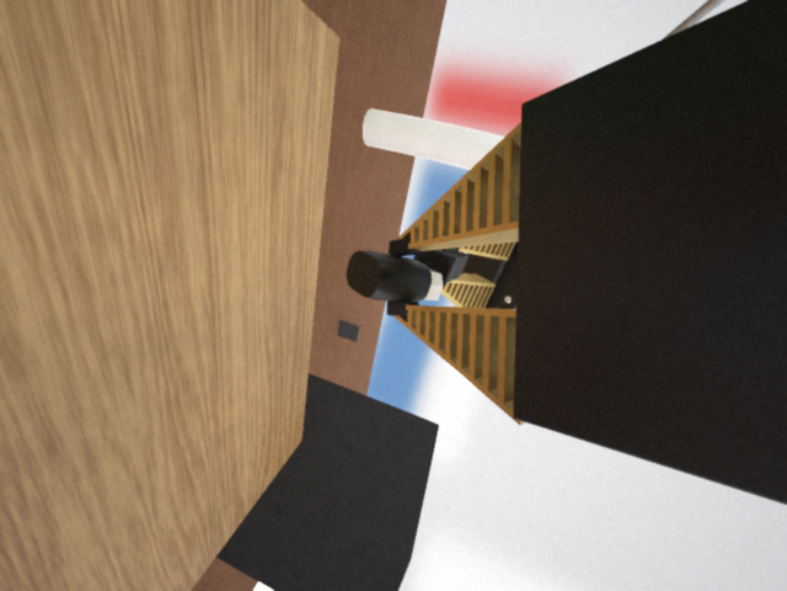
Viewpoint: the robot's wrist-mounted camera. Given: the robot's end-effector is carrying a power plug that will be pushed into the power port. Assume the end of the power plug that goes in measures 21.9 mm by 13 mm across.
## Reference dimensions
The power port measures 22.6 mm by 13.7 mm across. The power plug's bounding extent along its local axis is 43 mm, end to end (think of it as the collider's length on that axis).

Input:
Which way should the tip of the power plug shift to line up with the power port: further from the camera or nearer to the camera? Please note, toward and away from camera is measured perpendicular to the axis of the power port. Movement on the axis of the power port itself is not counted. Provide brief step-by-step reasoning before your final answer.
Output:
Leading end at (426, 281), power port at (432, 262)
Gap along the axis ≈ 27.4 mm
Pushed straight in, it lands at (443, 274)
Its miss has a component of 7.5 px nearer to the camera
Scale that way ≈ 1.57 px/mm
Offset = 7.5 / 1.57 = 4.8 mm
Final answer: further
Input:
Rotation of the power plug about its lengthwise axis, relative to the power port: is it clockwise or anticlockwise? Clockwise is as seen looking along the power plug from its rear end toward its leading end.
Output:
anticlockwise
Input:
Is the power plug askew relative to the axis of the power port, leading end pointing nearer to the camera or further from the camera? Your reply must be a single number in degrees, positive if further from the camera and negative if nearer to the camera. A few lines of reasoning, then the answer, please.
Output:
Leading end at (426, 281)
30 mm back along its center line: (384, 276)
If it were straight, that would be at (401, 290)
The difference has a component of 14.8 px further from the camera
At about 1.97 px/mm, that's 14.8 / 1.97 = 7.5 mm
Its rear end leans asin(7.5 / 30) = 14° that way, so its leading end points nearer to the camera
Final answer: -14
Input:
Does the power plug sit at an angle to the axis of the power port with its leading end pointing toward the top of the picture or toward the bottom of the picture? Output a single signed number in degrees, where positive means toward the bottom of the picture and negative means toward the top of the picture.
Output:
16
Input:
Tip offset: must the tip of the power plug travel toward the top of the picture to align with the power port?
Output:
yes
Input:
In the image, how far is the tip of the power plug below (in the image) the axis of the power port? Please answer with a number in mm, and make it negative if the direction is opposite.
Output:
8.9
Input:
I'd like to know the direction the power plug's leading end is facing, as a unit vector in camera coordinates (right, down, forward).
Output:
[0.72, 0.04, 0.69]
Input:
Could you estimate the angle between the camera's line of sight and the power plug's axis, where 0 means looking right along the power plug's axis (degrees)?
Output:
40°
